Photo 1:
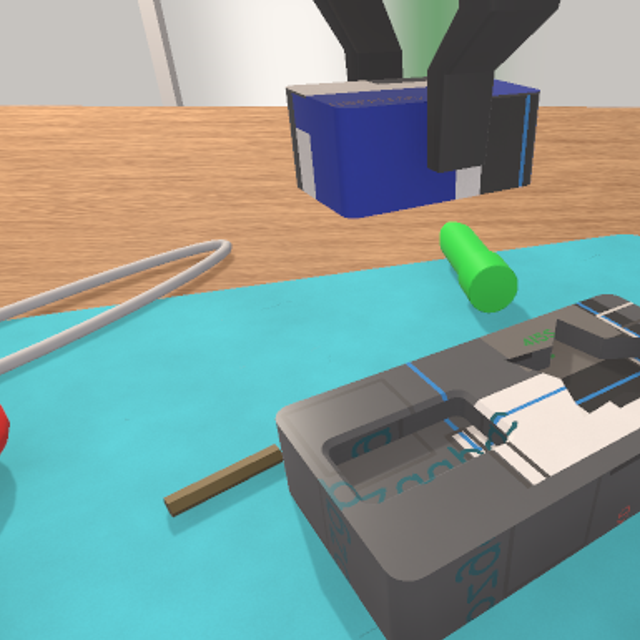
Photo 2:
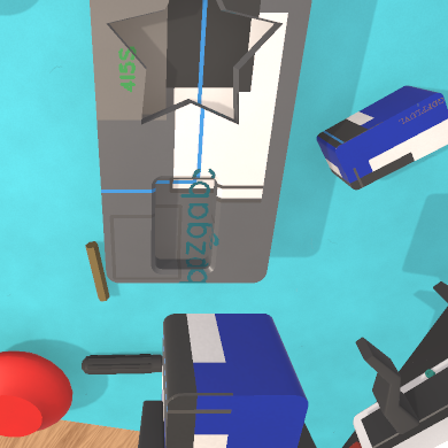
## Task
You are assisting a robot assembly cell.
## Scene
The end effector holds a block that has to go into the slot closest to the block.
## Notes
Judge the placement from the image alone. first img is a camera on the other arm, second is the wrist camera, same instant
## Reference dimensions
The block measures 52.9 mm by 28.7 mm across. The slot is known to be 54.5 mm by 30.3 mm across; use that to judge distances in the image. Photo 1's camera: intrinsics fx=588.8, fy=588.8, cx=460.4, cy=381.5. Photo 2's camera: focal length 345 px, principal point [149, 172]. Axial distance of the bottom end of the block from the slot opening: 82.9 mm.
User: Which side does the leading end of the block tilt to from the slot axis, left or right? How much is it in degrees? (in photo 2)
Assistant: 0 degrees
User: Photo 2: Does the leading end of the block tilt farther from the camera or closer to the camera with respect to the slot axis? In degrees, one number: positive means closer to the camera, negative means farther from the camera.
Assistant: 0
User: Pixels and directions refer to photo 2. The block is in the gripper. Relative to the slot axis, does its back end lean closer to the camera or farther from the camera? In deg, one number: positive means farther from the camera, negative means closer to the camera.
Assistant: 0
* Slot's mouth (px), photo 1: [420, 440]
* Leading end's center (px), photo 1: [417, 184]
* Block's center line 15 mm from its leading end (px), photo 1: [417, 119]
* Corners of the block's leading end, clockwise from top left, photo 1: [293, 184], [468, 157], [535, 184], [348, 220]
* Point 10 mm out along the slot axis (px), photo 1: [419, 416]
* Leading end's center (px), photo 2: [211, 383]
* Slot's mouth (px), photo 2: [185, 228]
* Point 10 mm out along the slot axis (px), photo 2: [187, 239]
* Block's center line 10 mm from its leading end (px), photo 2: [218, 420]
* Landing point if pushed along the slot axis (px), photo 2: [184, 227]
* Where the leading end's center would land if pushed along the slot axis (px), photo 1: [420, 439]
